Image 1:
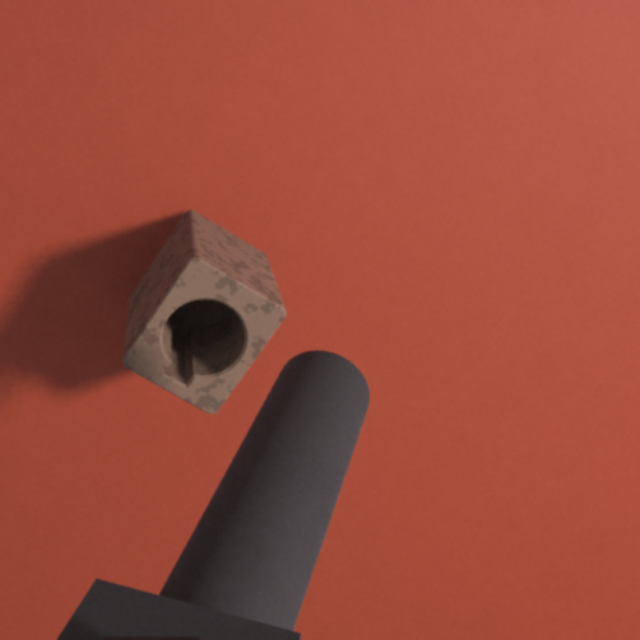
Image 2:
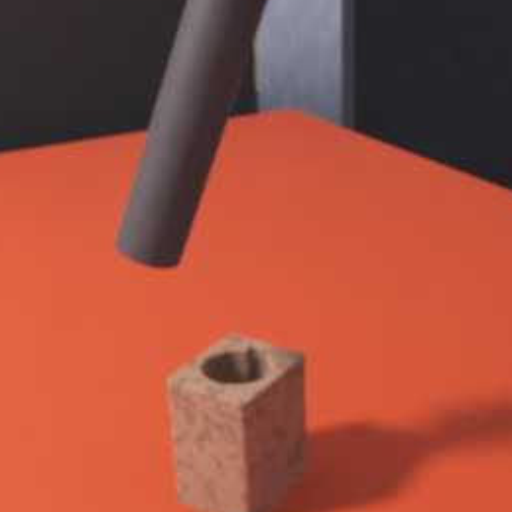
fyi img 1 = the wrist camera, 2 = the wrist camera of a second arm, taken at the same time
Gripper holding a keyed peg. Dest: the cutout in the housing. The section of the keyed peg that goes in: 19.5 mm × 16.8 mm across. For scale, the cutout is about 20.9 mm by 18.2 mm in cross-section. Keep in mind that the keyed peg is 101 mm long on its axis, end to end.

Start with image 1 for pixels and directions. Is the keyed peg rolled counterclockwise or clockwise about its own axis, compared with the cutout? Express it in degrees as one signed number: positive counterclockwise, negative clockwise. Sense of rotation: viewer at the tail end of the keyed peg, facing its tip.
+31.8
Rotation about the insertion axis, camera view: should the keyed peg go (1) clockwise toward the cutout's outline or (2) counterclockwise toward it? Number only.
1
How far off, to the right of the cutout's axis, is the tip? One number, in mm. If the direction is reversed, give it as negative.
+20.8
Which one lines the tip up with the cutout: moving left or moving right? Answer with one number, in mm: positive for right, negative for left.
-20.8
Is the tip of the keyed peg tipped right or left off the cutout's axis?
right
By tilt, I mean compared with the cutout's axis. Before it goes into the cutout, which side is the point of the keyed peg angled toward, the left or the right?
It's angled toward the right.
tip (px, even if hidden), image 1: (323, 390)
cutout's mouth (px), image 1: (203, 338)
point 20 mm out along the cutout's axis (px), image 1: (208, 379)
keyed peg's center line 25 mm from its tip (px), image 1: (290, 465)
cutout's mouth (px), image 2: (236, 365)
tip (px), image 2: (147, 254)
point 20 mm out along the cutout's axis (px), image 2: (233, 296)
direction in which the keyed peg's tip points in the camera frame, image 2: [-0.30, 0.89, 0.35]
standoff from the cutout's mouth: 33.9 mm
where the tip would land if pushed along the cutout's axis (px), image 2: (158, 375)
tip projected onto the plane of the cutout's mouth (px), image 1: (297, 319)
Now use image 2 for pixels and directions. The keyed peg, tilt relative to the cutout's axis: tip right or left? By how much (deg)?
21.4° left
